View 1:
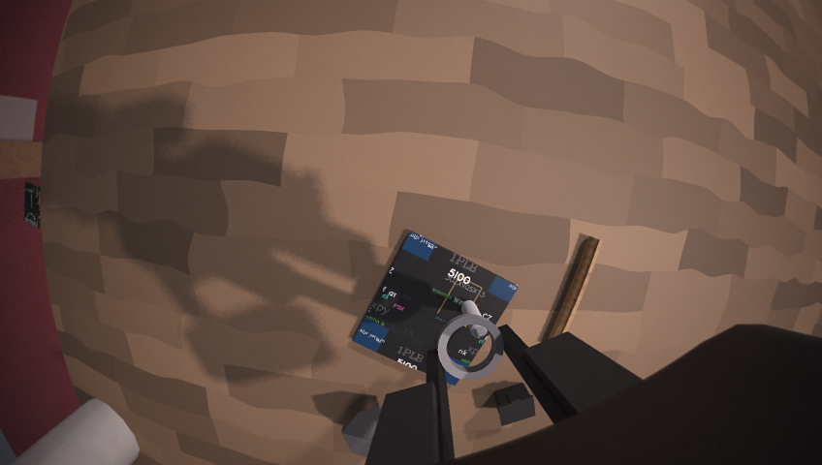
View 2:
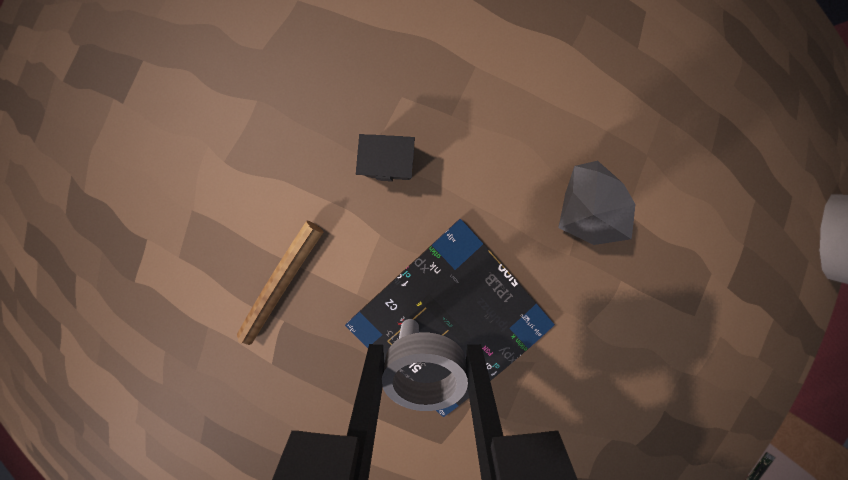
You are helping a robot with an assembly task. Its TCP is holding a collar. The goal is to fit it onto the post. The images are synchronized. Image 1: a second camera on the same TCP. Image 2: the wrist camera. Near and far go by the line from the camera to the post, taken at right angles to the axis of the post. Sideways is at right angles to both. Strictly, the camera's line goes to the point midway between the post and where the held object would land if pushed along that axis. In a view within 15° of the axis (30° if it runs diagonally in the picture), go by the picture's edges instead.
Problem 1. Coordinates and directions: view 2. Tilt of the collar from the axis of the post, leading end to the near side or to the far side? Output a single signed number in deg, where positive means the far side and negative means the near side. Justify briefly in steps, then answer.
If it were straight, the collar would be seen about 26° from end-on
It's seen about 44° from end-on
Its back end leans 44 - 26 = 18° to the far side, so its leading end points to the near side
Answer: -18

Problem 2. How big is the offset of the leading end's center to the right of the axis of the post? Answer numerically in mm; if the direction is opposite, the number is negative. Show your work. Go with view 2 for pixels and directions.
Leading end at (425, 362), post at (406, 356)
Gap along the axis ≈ 6.1 mm
Pushed straight on, it lands at (425, 354)
Its miss has a component of 18.9 px right
Scale that way ≈ 3.01 px/mm
Offset = 18.9 / 3.01 = 6.3 mm
Answer: +6.3

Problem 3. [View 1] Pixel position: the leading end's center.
(468, 344)

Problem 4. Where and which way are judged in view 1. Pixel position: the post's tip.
(479, 331)

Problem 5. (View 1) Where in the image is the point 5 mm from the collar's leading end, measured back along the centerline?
(469, 346)

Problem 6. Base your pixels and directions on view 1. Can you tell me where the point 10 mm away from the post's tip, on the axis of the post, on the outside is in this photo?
(484, 342)

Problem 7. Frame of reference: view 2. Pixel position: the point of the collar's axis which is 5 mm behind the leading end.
(425, 373)

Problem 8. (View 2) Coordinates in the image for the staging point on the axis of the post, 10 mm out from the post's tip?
(404, 369)

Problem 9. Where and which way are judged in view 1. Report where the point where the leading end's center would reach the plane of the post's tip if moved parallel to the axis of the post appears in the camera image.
(466, 337)
